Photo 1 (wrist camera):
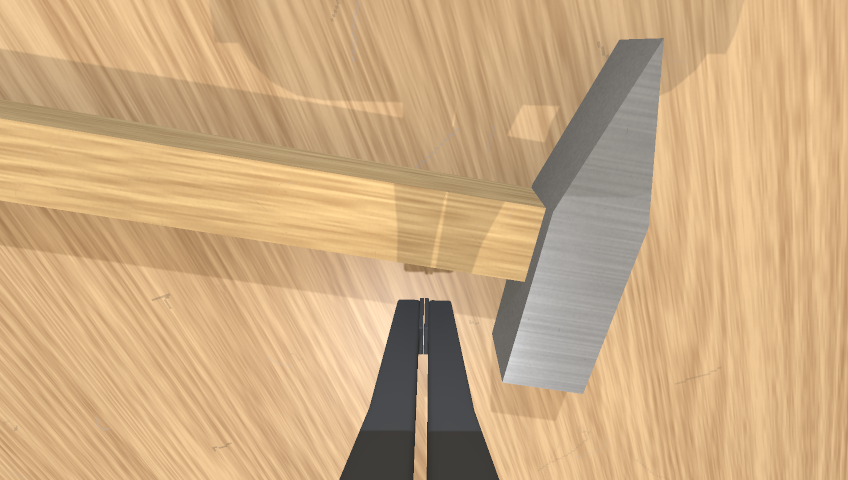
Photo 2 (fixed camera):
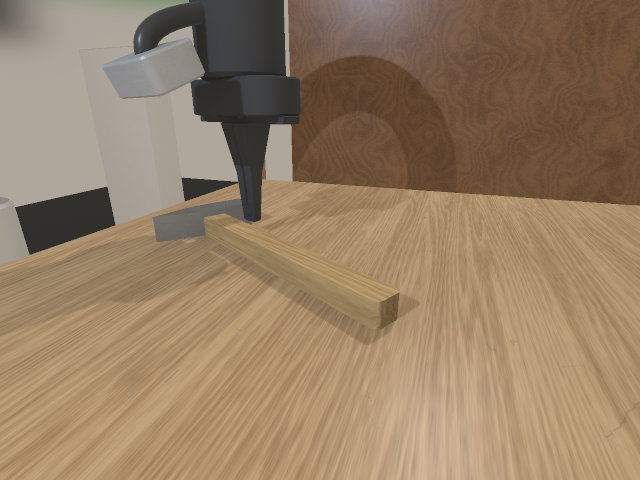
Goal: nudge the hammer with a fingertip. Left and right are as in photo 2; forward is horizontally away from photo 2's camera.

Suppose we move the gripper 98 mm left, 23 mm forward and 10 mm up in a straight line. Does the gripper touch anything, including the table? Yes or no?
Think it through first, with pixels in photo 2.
Path of the gripper's tip: (252, 220) to (158, 203)
Height above the table: 13 mm to 23 mm
After 19 mm, a finger hits the hammer at (225, 213).
Answer: Yes
